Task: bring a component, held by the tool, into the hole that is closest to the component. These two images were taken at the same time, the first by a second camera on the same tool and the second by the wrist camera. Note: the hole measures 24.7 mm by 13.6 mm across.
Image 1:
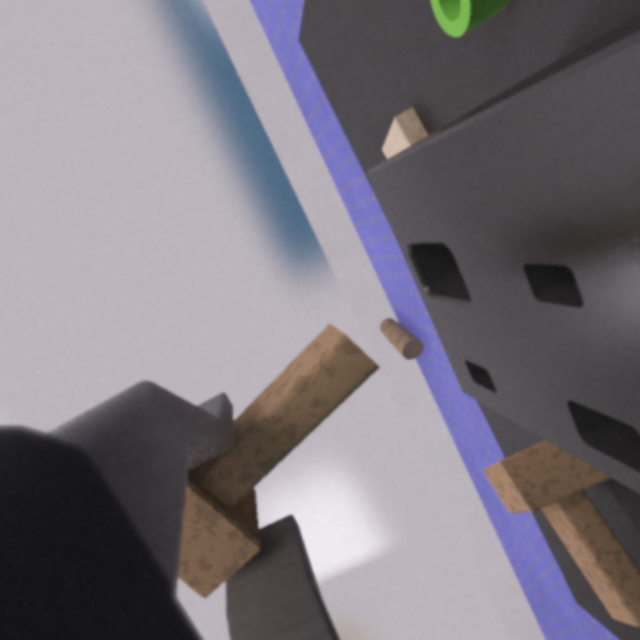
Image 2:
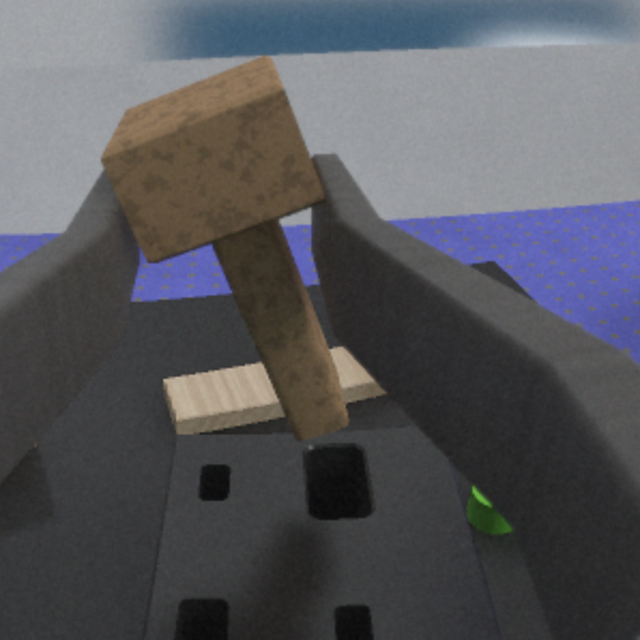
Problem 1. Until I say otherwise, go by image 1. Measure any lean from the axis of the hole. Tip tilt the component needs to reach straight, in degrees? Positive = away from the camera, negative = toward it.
+5.7°
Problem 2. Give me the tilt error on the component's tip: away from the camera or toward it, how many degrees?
Toward the camera, 5.7°
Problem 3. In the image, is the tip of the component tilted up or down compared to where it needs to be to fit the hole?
up
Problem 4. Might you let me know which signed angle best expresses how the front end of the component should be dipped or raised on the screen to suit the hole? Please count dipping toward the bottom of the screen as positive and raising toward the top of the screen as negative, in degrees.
+18.1°
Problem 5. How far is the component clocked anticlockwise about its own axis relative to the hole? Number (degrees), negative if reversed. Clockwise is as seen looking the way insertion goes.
+2.3
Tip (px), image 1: (353, 343)
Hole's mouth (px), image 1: (436, 272)
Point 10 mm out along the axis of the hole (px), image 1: (395, 294)
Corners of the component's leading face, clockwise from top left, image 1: (328, 322), (345, 334), (382, 368), (359, 351)
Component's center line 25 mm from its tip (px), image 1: (278, 417)
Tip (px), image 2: (317, 402)
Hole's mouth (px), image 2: (337, 479)
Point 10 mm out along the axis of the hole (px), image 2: (339, 446)
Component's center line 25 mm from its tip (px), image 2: (277, 305)
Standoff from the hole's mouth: 23.2 mm
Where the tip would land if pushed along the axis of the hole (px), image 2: (313, 483)
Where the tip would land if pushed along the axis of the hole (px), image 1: (447, 294)
